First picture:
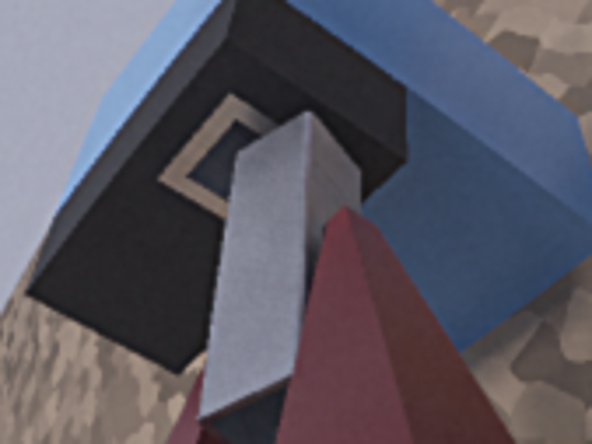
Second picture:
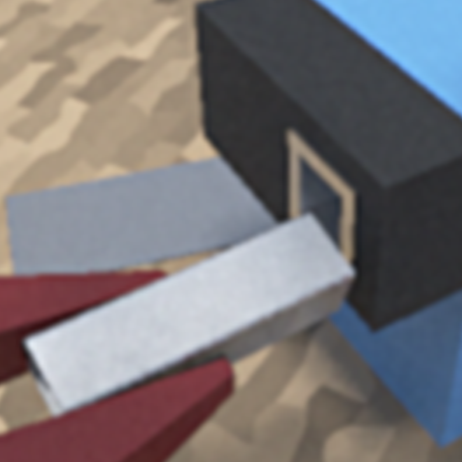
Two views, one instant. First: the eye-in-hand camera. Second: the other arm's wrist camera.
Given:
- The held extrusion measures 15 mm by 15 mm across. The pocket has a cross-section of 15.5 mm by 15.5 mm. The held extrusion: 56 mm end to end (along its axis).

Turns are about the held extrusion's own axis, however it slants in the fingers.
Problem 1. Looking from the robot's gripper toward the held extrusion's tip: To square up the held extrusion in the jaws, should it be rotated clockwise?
no
